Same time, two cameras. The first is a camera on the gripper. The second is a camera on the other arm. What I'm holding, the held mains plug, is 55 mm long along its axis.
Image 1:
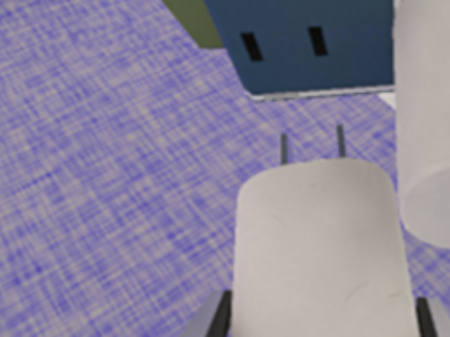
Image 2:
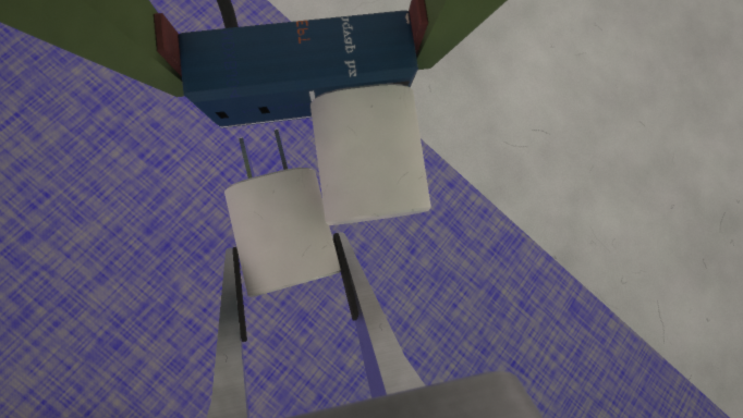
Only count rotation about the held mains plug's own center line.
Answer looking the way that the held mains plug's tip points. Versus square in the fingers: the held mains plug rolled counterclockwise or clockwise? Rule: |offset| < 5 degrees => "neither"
Counterclockwise

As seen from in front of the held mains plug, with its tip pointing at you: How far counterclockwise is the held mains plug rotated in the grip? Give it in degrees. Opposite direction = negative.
-11
